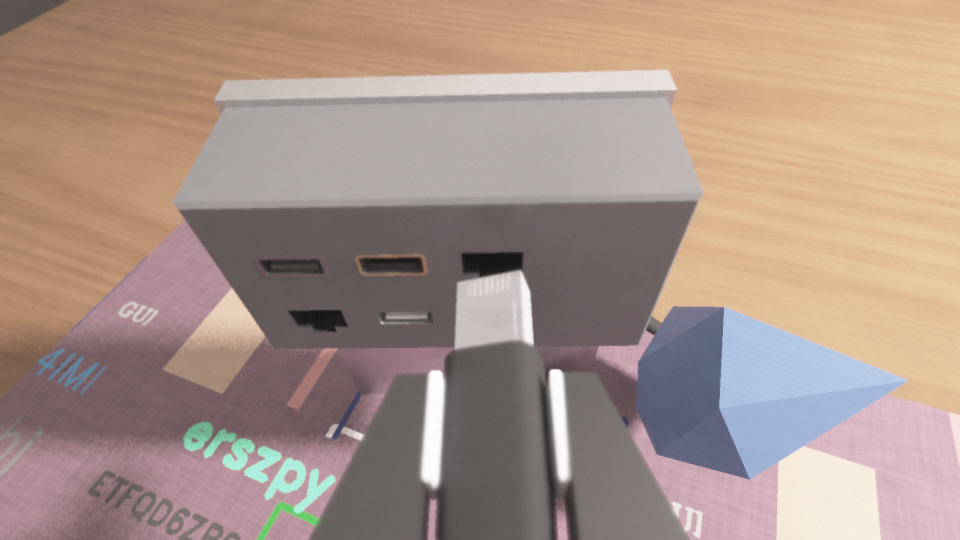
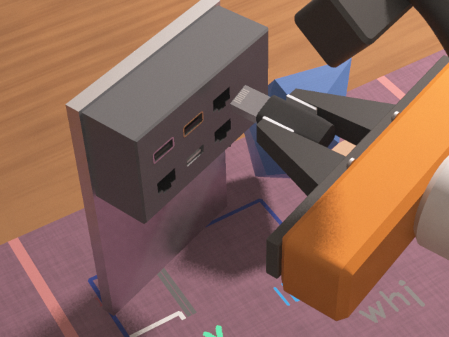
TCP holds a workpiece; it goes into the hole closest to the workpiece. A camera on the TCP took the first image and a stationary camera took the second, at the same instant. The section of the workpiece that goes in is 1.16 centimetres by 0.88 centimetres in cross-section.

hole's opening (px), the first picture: [492, 264]
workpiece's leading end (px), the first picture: [493, 286]
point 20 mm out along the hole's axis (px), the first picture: [493, 351]
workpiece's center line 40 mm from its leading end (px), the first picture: [497, 529]
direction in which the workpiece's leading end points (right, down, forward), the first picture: [0.01, -0.78, 0.62]
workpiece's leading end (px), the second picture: [238, 98]
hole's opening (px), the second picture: [221, 99]
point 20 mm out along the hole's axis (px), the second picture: [257, 117]
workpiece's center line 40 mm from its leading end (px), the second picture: [313, 134]
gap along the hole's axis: 9.7 mm
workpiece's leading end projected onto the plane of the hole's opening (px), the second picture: [221, 90]
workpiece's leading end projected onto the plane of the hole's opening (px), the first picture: [493, 246]

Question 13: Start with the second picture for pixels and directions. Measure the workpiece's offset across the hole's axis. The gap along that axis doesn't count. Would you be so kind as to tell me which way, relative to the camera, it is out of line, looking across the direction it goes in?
Toward the camera

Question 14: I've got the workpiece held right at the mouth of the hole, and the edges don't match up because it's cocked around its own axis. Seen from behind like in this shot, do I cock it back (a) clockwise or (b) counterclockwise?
a

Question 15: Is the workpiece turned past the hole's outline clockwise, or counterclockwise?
counterclockwise
